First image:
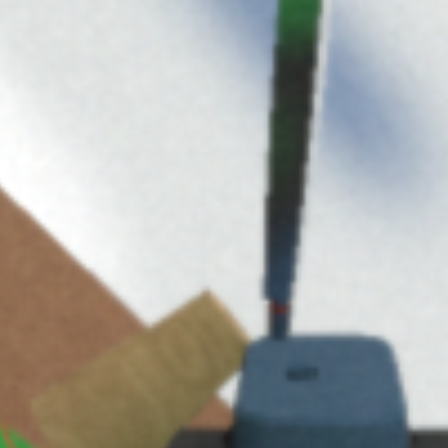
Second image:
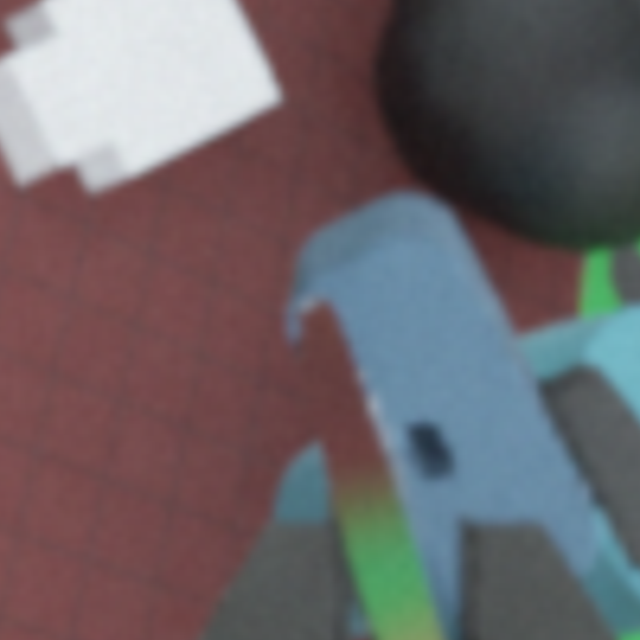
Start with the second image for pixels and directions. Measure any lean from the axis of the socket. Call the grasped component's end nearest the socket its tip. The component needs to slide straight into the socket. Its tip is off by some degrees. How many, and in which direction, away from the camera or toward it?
6 degrees, toward the camera.
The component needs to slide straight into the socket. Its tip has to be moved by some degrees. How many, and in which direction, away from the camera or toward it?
6 degrees, away from the camera.
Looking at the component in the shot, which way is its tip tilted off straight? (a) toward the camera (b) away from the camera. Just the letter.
a
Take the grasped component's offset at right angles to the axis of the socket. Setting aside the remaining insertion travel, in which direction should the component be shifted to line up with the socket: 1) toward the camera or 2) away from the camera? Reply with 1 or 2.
2
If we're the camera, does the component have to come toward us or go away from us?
away from us
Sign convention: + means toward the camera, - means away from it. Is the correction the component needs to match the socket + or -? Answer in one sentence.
The correction is -.
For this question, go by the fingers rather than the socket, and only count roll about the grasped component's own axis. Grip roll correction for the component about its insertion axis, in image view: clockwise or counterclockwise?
clockwise
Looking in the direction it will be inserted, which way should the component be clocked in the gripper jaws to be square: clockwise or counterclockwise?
Clockwise
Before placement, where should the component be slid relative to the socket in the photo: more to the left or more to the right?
It should be slid more to the right.
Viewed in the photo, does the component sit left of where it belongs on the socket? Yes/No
Yes
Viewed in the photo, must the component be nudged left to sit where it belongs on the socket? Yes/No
No
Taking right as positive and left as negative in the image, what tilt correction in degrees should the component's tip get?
9°
